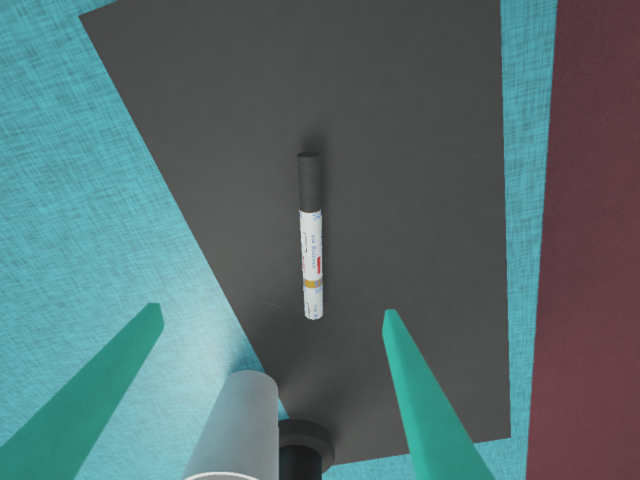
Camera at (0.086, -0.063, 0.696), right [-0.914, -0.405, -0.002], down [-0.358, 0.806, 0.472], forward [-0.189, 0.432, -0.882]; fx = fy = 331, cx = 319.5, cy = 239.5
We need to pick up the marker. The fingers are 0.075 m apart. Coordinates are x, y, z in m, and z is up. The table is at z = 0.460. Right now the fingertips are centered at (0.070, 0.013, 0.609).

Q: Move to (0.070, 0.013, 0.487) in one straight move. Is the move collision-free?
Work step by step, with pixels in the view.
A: Path of the gripper's tip: (273, 317) to (296, 192)
Height above the table: 0.149 m to 0.027 m
Nothing is in the way.
Answer: Yes.

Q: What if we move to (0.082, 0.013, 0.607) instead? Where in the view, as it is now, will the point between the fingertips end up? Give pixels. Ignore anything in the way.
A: (240, 301)

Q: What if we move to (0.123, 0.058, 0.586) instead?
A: (129, 315)

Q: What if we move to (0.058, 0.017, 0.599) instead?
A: (304, 315)

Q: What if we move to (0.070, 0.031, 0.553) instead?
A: (276, 267)
